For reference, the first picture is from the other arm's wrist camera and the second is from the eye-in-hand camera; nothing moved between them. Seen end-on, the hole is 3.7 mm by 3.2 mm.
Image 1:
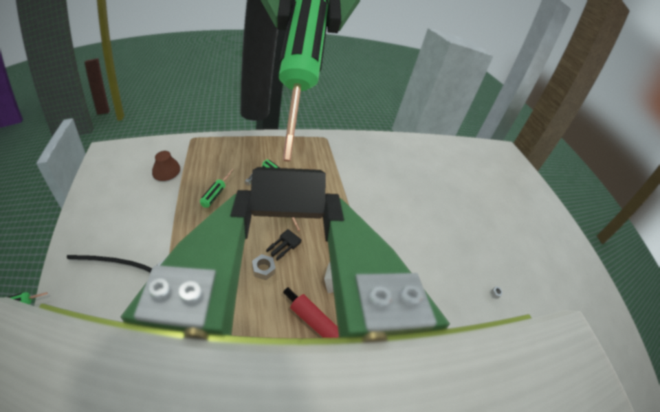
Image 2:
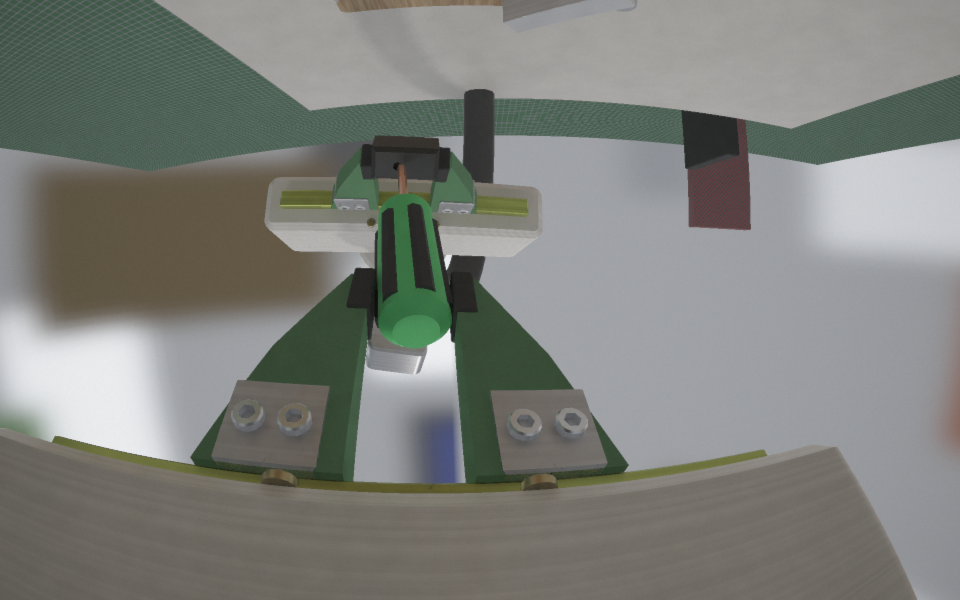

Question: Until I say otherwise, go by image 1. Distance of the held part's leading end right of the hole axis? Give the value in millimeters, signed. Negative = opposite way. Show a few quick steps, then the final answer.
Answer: Tip at (286, 160), hole at (281, 171)
Gap along the axis ≈ 4.6 mm
Pushed straight in, it lands at (286, 172)
Its miss has a component of 4.5 px right
Scale that way ≈ 2.69 px/mm
Offset = 4.5 / 2.69 = 1.7 mm
Answer: 1.7
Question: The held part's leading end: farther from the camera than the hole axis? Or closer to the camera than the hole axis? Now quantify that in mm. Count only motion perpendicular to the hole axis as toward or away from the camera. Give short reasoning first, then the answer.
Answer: Image 1: tip at (286, 160), hole at (281, 171)
Image 2: tip at (401, 167), hole at (397, 166)
Let g be the gap along the axis, d the offset away from image 1's camera, and s the offset to the right in image 1
s ≈ 1.7 mm
In image 1 it looks 4.0 mm out along the axis: 0.96 g - 0.29 d = 4.0
In image 2 it looks 0.3 mm out along the axis: 0.36 g - 0.93 d - 0.09 s = 0.3
Solving: g = 4.6 mm, d = 1.3 mm
Answer: 1.3 mm farther
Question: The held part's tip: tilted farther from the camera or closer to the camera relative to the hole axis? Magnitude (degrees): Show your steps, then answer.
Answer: Tip at (286, 160)
50 mm back along its center line: (302, 53)
If it were straight, that would be at (294, 56)
The difference has a component of 4.3 px closer to the camera
At about 1.4 px/mm, that's 4.3 / 1.4 = 3.1 mm
Its tail end leans asin(3.1 / 50) = 4° that way, so its tip points farther from the camera
Answer: 4° farther
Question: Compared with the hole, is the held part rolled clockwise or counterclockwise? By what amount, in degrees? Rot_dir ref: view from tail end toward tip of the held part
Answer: Unclear from this view: somewhere between 49° clockwise and 18° clockwise. A closer look or another angle would help.
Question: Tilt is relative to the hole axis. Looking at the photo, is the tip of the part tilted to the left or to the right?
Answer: To the left.
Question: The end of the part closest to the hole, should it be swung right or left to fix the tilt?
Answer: It should be swung right.
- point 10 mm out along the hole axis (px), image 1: (283, 146)
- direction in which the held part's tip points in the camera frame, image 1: [-0.09, 0.99, -0.14]
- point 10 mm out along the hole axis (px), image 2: (396, 176)
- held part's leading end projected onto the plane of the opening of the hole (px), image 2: (401, 163)
